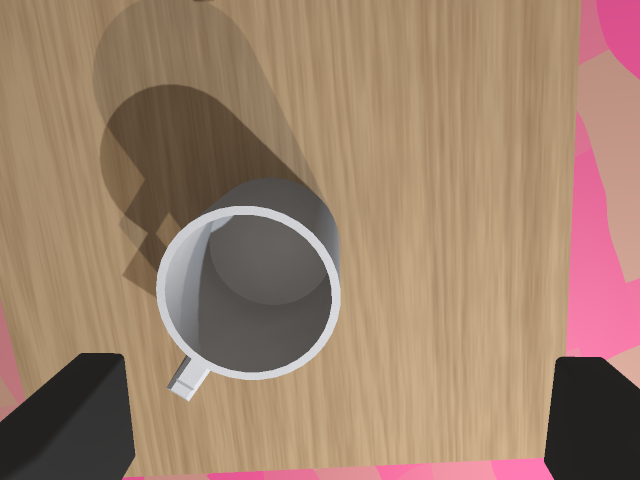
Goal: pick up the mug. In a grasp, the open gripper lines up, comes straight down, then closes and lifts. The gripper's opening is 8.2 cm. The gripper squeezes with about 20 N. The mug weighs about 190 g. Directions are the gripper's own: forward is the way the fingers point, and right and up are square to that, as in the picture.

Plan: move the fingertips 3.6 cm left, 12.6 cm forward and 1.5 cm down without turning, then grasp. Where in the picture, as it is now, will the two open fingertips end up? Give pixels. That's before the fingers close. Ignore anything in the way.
(164, 275) and (349, 276)

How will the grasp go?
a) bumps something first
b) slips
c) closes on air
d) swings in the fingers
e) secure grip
e

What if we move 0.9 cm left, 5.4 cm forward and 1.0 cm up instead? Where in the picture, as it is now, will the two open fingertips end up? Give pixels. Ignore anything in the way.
(167, 274) and (448, 275)

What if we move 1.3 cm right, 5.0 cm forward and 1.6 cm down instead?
(243, 362) and (520, 364)
